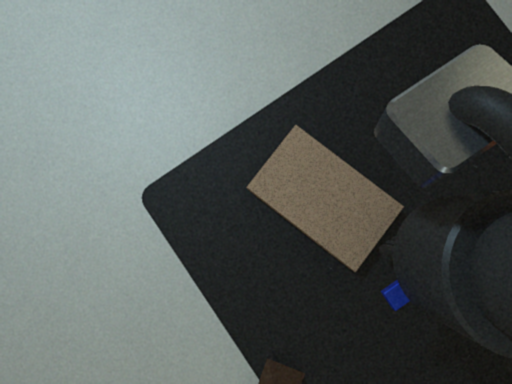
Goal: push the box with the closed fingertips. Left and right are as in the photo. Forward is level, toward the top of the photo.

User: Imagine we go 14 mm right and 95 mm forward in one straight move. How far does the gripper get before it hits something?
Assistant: All the way
